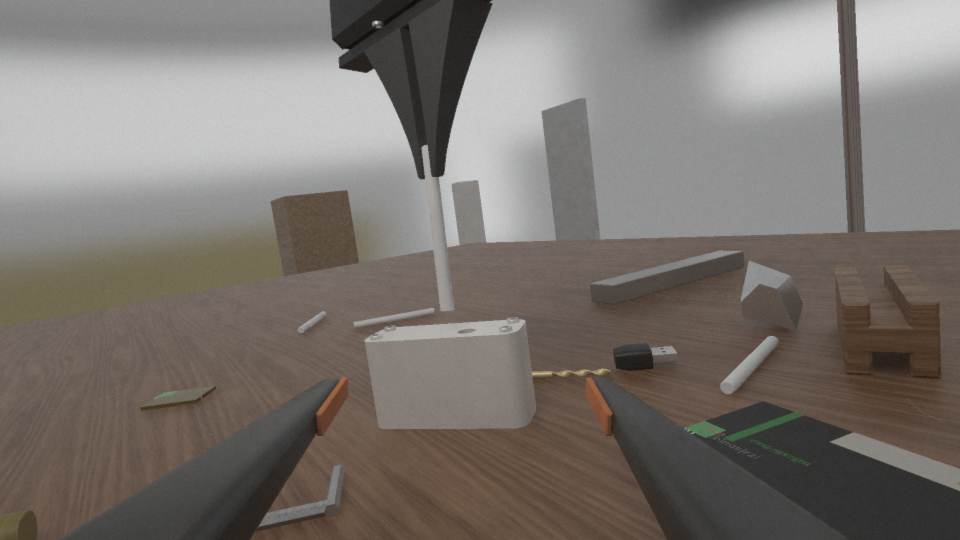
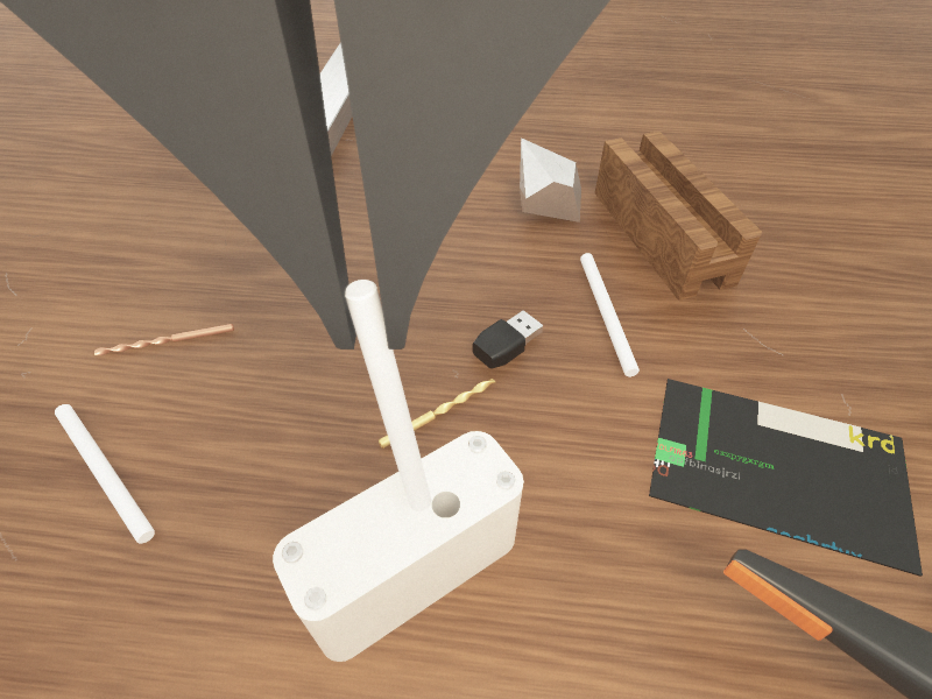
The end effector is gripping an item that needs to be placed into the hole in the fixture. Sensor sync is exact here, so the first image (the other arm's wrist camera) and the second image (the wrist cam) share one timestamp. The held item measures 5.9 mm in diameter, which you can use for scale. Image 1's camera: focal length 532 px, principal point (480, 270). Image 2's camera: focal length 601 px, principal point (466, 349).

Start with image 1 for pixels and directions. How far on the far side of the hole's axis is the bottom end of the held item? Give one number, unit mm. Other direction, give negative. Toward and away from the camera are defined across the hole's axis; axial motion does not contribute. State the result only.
2.9

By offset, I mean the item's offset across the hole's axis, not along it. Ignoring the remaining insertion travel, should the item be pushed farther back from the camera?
No.

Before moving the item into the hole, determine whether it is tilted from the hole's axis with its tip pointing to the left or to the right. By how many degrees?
left, 1°

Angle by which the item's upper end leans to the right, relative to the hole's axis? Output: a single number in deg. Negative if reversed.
1

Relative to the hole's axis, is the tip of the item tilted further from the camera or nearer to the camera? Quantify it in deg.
nearer, 8°
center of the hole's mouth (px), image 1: (466, 331)
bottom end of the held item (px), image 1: (447, 311)
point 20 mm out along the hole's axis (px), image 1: (460, 284)
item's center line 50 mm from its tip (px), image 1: (433, 194)
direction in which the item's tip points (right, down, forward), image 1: [0.12, 0.99, -0.02]
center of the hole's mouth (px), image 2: (445, 504)
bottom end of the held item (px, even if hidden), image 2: (420, 502)
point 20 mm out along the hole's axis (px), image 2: (443, 468)
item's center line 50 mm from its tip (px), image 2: (382, 367)
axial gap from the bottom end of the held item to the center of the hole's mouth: 9.0 mm
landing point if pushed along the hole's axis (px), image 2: (422, 517)
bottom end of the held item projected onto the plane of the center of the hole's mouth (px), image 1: (450, 331)

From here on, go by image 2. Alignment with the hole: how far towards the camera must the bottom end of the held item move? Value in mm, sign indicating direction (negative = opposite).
-3.0

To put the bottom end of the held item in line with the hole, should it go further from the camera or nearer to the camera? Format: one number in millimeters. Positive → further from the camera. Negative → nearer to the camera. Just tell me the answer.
3.0
